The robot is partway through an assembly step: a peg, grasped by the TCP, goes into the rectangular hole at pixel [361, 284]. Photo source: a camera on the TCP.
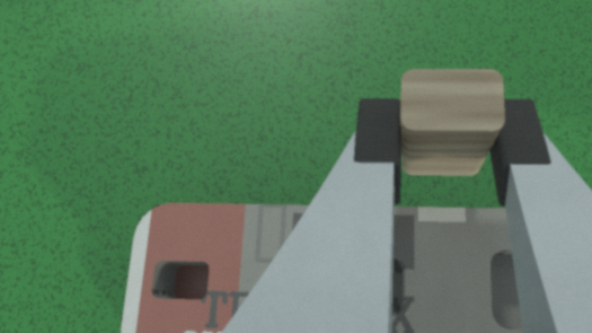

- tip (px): [440, 151]
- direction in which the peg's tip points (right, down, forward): [0.07, 0.32, 0.95]
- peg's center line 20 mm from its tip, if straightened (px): [445, 128]
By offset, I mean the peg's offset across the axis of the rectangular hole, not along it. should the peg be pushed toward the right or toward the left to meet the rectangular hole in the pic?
toward the left
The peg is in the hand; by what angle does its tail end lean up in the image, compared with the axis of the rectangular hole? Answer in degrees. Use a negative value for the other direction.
0
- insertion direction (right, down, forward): [0.07, 0.32, 0.95]
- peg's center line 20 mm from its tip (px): [445, 128]
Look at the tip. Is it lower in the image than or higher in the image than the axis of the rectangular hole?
higher
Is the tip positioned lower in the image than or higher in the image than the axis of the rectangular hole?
higher
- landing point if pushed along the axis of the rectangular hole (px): [439, 156]
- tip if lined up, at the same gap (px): [360, 283]
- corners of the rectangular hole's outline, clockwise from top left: [321, 255], [403, 257], [403, 314], [319, 311]
